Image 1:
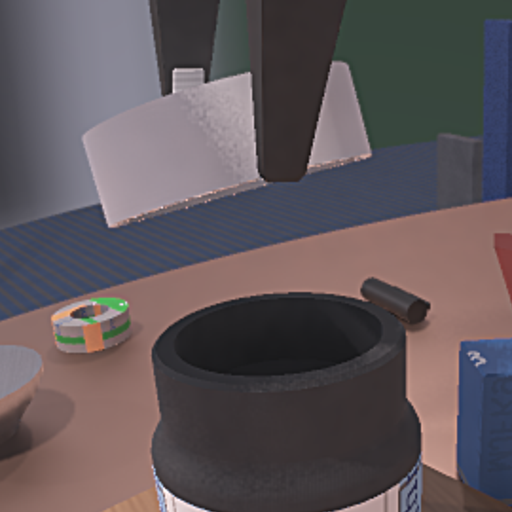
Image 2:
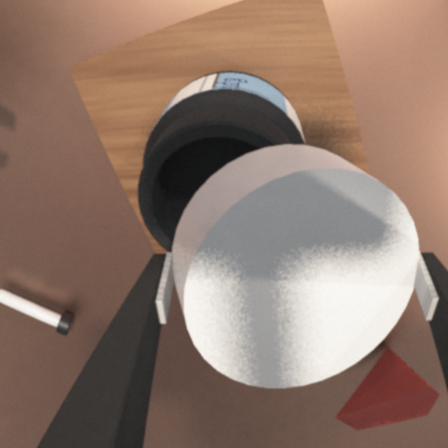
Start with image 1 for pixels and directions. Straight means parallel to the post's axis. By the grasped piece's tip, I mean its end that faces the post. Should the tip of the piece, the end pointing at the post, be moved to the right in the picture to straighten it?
No
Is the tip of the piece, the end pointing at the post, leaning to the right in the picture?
Yes
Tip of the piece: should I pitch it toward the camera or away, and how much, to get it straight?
Away, 14°
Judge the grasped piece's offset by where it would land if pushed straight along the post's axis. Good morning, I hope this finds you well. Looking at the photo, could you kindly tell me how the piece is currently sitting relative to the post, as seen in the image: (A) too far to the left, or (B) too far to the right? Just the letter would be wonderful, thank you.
A
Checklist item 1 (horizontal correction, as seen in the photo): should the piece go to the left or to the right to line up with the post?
Right
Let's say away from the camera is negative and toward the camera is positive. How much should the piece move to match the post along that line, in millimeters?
+16.6 mm
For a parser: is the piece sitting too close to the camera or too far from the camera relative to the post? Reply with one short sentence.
It is too far from the camera.
